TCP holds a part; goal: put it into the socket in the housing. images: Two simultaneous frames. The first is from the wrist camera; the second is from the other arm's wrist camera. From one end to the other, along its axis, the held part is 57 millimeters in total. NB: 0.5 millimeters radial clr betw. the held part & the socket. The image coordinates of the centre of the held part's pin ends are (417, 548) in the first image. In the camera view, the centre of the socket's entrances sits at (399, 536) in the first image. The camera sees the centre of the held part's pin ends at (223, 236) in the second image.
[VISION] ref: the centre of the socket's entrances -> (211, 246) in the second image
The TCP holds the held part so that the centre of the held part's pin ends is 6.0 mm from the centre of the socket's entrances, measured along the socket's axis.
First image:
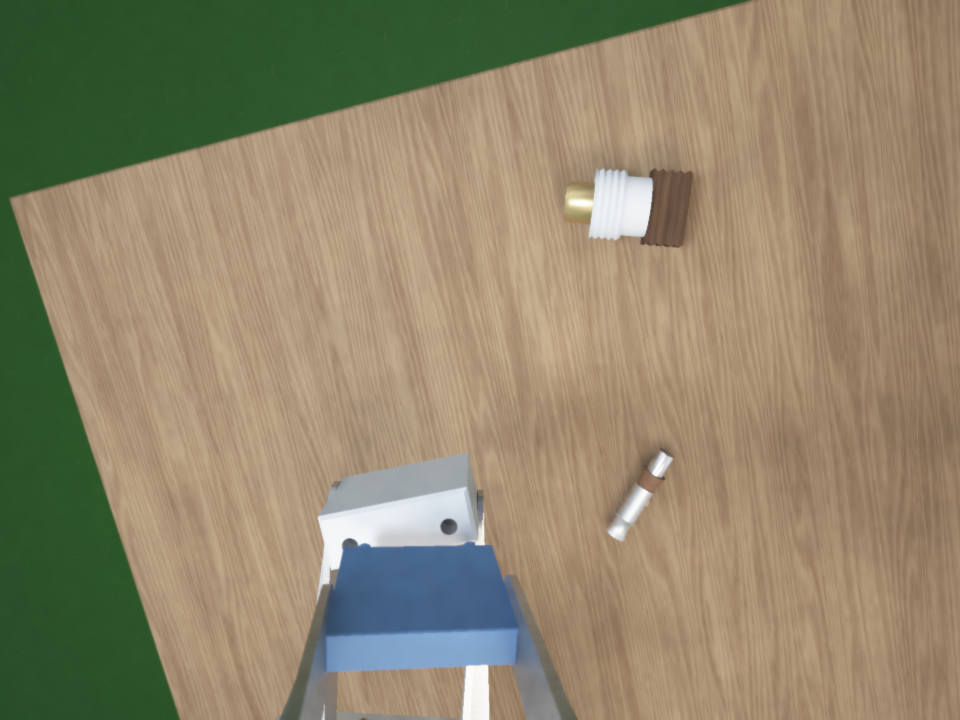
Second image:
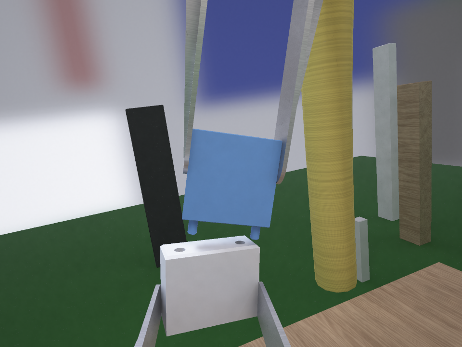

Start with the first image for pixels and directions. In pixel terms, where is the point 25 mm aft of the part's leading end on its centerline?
(419, 585)
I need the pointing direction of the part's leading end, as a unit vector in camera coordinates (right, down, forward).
[-0.13, -0.15, 0.98]
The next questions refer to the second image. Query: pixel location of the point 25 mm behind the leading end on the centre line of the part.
(229, 192)
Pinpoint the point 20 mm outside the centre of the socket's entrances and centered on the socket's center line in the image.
(211, 211)
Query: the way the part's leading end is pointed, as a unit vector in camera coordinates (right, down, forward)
[-0.13, 0.99, 0.10]
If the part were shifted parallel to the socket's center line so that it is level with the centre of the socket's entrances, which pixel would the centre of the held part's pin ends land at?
(223, 246)
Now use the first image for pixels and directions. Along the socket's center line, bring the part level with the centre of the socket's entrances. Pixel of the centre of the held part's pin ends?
(419, 540)
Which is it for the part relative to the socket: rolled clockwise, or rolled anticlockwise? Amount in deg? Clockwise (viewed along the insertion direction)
clockwise, 14°
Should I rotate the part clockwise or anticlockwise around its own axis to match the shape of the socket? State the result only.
anticlockwise
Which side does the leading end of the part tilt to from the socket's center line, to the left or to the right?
left
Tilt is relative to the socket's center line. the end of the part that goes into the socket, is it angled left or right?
left
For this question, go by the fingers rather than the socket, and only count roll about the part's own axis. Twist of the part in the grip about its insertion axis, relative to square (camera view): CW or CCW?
CW
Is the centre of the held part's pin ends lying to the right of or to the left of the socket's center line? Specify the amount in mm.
right, 7 mm
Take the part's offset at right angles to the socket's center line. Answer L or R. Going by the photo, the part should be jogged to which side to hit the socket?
L
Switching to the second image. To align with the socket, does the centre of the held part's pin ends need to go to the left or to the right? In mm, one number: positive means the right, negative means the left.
-7
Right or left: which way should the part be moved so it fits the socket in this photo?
left
